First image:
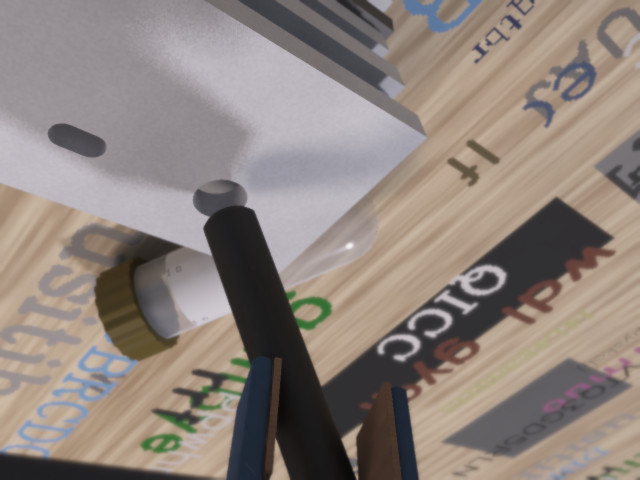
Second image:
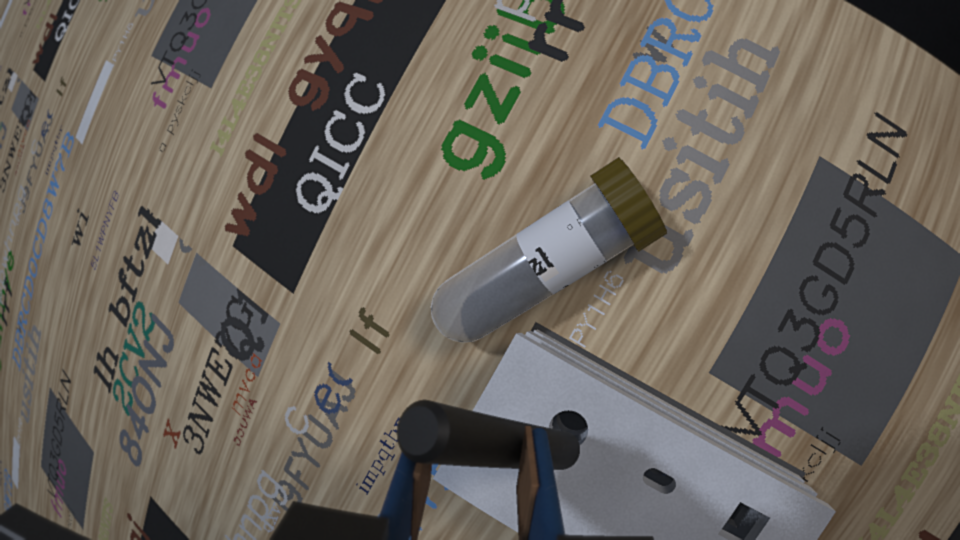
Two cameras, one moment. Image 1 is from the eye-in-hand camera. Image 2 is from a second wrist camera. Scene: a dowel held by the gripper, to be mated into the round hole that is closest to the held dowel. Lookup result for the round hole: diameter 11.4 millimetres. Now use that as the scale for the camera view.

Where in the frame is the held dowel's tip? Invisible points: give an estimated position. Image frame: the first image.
[227, 215]
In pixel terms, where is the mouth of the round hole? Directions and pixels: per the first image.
[220, 199]
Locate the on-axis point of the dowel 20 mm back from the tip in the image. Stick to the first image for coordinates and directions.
[261, 308]
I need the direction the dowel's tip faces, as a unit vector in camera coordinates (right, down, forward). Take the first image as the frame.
[-0.36, -0.88, 0.32]
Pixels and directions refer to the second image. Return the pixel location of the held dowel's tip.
[563, 450]
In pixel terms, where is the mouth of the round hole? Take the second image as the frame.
[568, 429]
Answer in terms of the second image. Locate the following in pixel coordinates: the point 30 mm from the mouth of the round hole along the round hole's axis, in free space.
[554, 457]
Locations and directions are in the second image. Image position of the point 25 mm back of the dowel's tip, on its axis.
[524, 446]
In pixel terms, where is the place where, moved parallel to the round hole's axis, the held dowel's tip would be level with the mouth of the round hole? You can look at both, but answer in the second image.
[566, 443]
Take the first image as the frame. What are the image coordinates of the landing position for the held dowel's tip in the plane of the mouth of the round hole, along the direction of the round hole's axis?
[223, 185]
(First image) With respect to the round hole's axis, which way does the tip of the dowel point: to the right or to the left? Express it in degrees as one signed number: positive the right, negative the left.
-12
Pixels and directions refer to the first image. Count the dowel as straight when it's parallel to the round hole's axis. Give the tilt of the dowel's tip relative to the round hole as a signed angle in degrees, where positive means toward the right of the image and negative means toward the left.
-12°
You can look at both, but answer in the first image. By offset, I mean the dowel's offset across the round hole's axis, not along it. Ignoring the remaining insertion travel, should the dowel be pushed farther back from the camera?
Yes.
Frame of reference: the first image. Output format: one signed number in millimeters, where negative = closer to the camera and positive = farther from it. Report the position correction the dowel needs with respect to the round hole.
3.9
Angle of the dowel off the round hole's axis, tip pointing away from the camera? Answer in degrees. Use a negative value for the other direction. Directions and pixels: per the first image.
-18
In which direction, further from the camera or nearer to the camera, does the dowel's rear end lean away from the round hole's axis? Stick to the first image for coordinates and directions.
further
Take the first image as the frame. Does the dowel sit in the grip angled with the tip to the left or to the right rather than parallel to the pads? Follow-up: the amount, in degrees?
31° left
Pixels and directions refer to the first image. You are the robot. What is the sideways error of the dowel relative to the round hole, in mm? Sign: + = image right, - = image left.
+1.0 mm
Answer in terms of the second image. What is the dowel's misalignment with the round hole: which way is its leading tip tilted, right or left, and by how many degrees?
Right, 15 degrees
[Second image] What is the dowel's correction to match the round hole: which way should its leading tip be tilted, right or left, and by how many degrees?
Left, 15 degrees
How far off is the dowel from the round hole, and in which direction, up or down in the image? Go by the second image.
4.0 mm down
